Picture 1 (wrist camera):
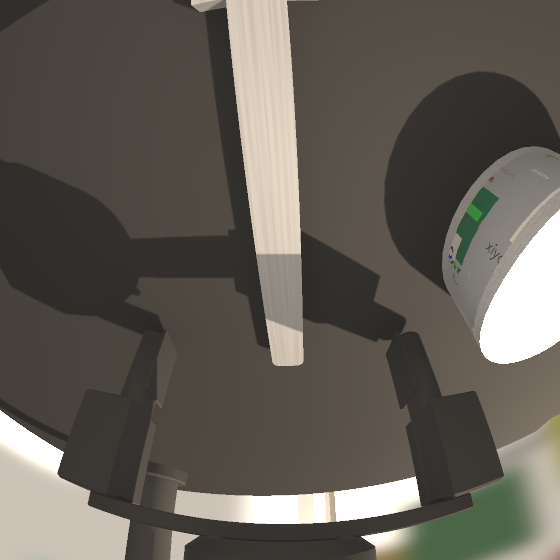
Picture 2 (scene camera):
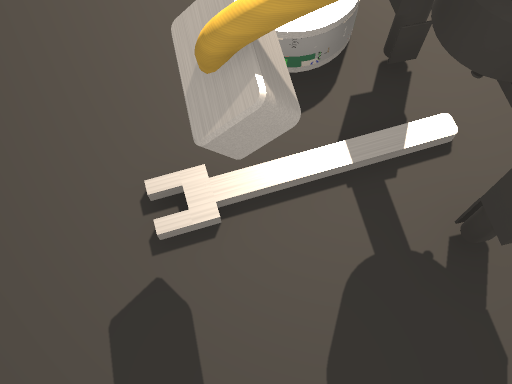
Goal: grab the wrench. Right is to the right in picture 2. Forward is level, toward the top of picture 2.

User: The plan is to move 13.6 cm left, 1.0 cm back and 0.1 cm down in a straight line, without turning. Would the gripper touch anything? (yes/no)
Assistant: yes
